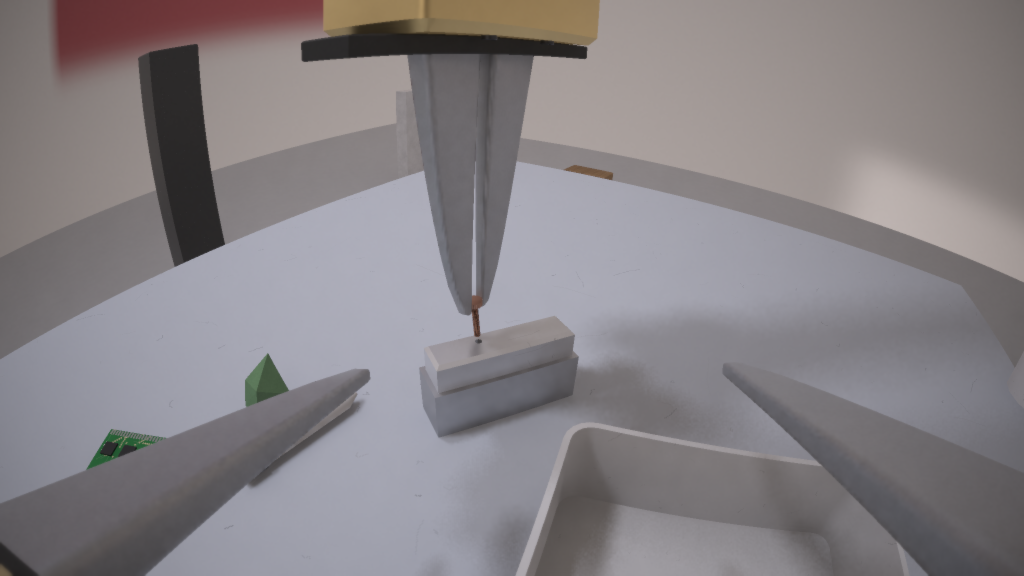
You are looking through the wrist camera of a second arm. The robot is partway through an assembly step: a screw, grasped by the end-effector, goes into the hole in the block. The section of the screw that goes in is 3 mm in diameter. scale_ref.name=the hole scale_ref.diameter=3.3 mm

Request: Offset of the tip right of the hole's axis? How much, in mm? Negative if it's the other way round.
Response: -0.6

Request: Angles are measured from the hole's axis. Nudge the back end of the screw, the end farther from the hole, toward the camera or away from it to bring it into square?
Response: Away from it

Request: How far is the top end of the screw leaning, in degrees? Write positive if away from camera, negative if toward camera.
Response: -7°

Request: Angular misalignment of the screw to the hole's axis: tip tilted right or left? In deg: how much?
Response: right, 4 deg

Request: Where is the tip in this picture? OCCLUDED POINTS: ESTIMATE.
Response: (477, 335)

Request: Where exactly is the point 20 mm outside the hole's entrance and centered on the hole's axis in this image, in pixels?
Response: (478, 303)

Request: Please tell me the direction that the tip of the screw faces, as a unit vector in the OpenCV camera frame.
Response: [0.03, 0.81, 0.59]

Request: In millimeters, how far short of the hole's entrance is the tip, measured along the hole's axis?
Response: 1.9 mm

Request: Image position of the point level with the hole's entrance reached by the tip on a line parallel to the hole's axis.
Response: (477, 338)
